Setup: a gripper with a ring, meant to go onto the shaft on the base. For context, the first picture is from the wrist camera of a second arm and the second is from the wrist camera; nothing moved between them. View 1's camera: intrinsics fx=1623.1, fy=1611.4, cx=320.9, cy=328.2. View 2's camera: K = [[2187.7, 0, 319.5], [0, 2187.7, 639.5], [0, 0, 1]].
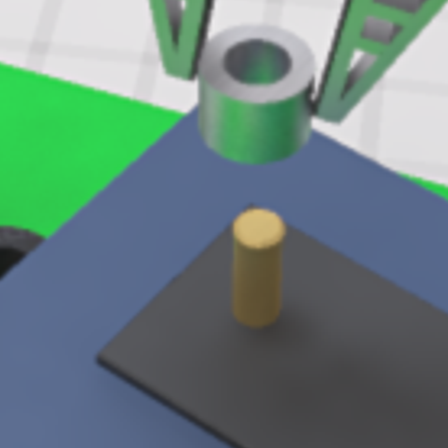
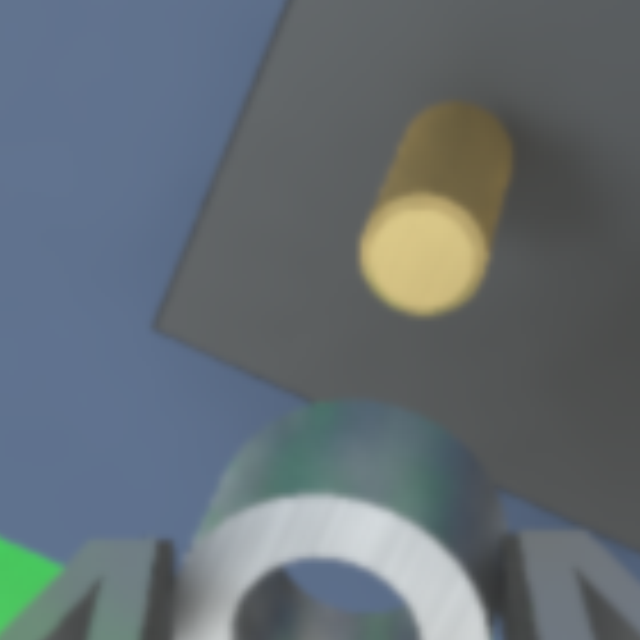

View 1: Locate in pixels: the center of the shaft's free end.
x=259, y=225
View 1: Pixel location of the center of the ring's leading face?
x=255, y=125
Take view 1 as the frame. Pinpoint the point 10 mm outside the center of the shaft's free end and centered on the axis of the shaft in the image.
x=260, y=183
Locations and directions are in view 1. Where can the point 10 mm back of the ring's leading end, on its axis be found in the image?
x=256, y=74
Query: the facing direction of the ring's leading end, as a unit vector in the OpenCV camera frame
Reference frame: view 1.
[-0.06, 0.63, 0.78]
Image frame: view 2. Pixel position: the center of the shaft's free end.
x=421, y=259
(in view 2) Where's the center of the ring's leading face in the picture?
x=360, y=535
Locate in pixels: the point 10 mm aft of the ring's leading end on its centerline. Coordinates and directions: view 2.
x=332, y=621
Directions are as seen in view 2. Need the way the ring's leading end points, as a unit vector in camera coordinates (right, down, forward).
[0.16, -0.48, 0.86]
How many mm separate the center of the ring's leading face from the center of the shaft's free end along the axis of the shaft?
28.3 mm
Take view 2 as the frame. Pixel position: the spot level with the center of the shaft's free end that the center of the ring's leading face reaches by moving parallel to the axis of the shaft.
x=420, y=341
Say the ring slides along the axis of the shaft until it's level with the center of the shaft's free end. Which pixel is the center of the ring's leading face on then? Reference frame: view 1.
x=251, y=251
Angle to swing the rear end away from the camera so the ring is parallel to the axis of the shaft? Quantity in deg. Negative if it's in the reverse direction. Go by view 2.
1
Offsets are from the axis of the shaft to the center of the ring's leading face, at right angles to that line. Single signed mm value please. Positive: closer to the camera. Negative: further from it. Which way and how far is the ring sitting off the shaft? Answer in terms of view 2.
-5.5
